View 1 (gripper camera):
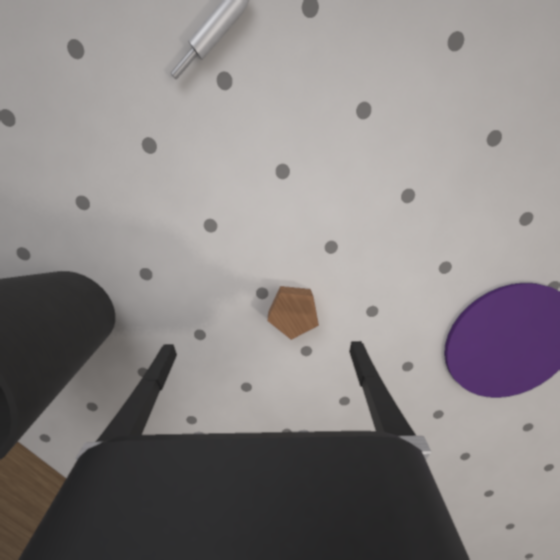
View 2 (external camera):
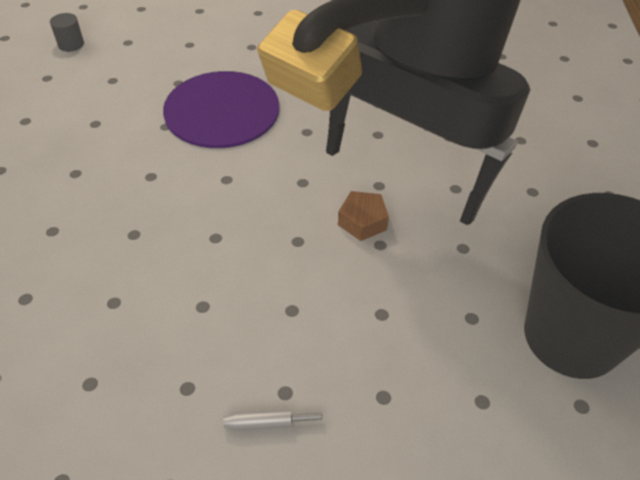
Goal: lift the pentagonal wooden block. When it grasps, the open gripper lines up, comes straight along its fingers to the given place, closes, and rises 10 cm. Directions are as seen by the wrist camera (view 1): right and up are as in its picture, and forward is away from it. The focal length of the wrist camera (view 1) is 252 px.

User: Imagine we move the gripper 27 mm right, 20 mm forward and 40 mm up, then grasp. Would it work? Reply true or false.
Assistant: false

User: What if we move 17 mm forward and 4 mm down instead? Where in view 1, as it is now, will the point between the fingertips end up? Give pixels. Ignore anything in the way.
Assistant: (264, 346)

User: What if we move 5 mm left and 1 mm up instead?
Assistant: (253, 345)

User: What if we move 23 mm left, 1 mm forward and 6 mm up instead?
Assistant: (222, 337)

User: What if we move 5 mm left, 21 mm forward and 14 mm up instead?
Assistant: (257, 318)
